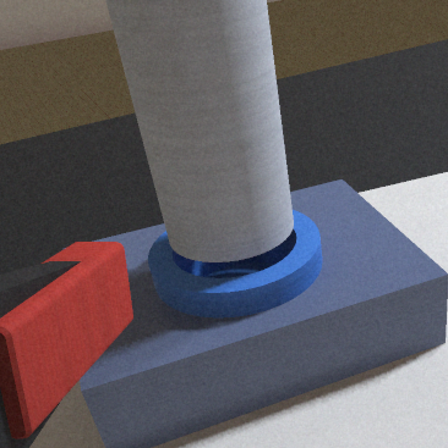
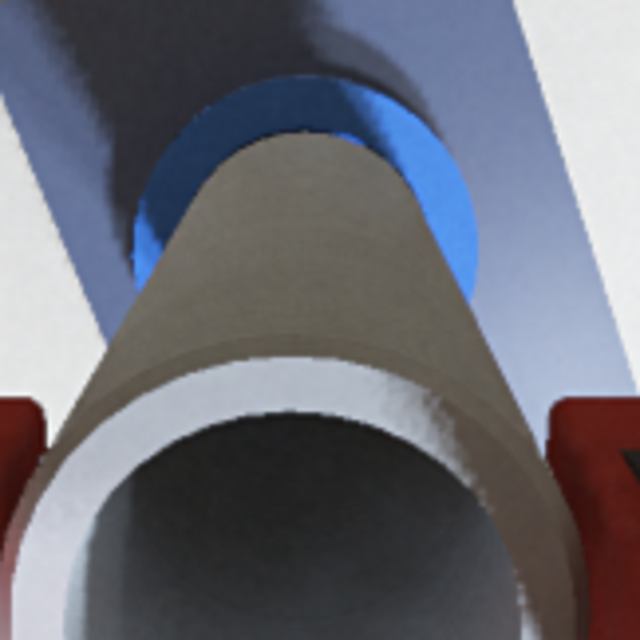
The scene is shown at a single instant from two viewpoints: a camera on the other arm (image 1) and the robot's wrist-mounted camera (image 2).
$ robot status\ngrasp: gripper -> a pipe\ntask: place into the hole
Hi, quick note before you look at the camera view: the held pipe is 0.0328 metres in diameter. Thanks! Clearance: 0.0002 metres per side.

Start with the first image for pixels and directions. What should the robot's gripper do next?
It's lined up and straight, so guide it straight in.
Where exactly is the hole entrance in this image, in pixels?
[234, 243]
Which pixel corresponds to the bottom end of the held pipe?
[231, 228]
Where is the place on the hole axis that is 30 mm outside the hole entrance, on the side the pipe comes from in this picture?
[214, 135]
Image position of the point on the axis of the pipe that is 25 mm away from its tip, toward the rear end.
[214, 137]
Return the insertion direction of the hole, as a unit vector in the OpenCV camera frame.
[0.07, 0.81, 0.58]
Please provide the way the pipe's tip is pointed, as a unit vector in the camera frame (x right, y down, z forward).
[0.06, 0.81, 0.58]
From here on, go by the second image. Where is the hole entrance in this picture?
[305, 255]
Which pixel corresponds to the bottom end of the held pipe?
[305, 260]
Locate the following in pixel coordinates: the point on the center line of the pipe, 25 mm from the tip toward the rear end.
[303, 295]
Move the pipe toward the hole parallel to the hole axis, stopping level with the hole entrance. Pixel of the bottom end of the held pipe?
[305, 255]
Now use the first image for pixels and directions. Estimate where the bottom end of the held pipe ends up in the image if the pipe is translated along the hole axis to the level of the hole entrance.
[234, 243]
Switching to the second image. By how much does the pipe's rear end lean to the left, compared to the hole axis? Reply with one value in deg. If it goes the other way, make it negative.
0
